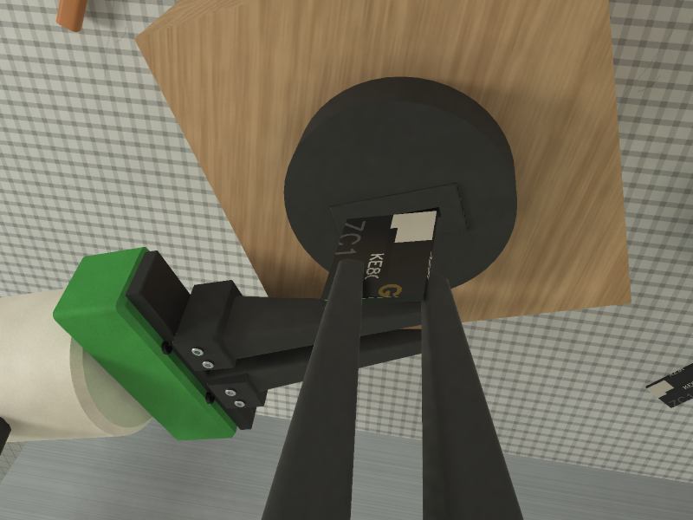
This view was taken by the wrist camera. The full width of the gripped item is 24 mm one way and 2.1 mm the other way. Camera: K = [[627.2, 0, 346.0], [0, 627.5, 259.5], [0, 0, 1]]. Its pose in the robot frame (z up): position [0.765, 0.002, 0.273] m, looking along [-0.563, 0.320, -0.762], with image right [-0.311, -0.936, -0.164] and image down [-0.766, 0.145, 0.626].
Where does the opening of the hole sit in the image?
[398, 219]
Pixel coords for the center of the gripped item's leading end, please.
[391, 217]
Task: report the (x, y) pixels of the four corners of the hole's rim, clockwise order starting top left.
[356, 221], [439, 207], [441, 216], [359, 230]
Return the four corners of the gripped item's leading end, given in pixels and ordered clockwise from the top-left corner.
[347, 218], [436, 210], [437, 217], [348, 224]
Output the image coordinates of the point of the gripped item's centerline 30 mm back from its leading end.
[373, 294]
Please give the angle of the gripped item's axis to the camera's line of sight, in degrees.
36 degrees
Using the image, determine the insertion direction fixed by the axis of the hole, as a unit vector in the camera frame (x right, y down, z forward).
[0.16, -0.63, 0.76]
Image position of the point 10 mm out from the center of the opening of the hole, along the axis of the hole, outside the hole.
[394, 239]
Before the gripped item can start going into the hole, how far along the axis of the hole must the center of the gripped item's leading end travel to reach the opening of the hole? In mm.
17.4 mm
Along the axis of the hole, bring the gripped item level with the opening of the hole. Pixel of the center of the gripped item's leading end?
[398, 182]
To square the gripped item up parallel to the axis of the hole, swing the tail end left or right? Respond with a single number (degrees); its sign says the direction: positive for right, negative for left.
2
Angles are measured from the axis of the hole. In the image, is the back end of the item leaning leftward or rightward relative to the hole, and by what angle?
Leftward, 2°
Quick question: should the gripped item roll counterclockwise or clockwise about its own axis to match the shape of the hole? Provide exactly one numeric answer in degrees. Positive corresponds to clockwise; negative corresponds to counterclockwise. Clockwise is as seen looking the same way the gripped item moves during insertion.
-4
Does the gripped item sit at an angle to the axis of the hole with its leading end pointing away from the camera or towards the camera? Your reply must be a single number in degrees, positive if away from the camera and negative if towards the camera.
-1
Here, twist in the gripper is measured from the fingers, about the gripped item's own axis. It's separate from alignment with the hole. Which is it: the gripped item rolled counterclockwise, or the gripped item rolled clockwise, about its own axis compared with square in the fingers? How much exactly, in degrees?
Counterclockwise, 23 degrees
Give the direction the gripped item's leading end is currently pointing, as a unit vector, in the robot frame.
[0.00, -0.03, -1.00]
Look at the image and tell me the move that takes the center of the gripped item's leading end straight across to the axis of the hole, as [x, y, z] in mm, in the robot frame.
[-12.3, 3.4, 0.0]
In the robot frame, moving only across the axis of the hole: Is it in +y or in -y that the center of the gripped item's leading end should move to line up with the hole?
+y
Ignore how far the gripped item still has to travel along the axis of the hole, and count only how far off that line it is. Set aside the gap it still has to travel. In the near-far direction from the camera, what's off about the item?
It's too near the camera.
